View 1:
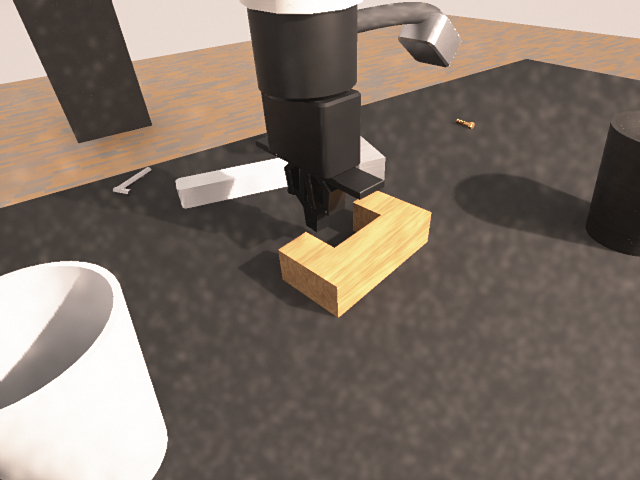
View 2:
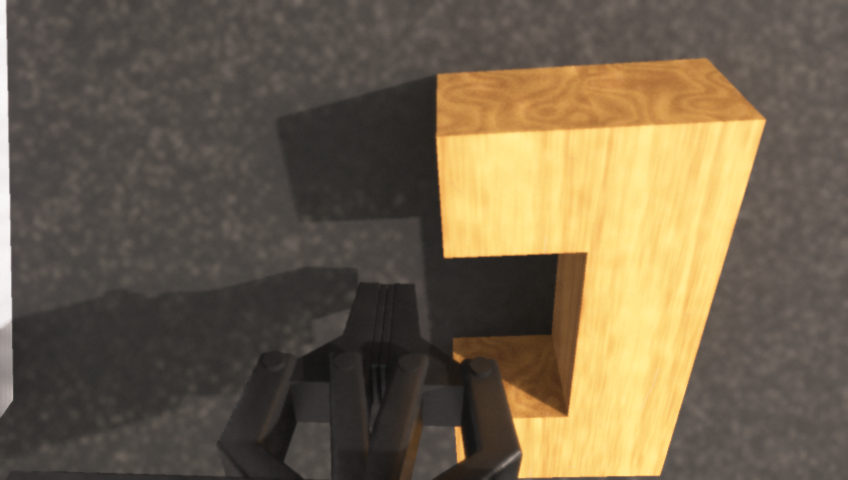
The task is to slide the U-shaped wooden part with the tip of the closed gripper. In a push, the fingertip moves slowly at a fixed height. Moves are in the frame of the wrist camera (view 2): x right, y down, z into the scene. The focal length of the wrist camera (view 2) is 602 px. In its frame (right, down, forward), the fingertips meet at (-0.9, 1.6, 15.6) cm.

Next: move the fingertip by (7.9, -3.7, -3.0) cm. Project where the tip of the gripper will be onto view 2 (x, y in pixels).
(754, 143)

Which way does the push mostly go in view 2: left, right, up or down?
right

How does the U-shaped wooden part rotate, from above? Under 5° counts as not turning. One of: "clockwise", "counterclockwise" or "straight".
clockwise
